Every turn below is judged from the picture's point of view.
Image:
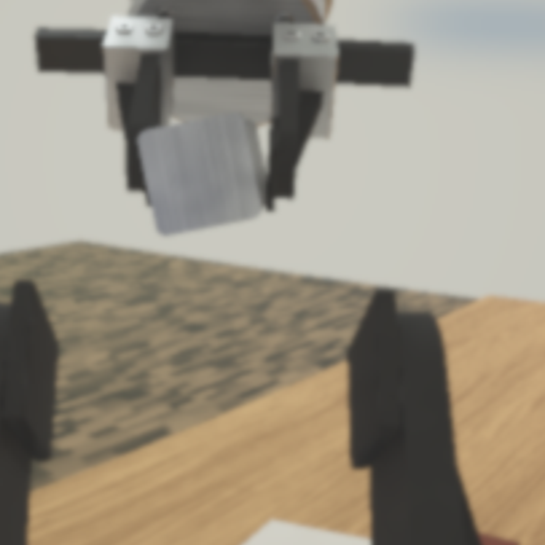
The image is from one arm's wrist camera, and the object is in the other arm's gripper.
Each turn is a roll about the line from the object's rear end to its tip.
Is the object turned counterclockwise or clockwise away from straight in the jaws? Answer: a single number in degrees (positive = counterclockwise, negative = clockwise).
+14

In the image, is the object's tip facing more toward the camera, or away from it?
toward

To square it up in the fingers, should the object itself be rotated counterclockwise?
no
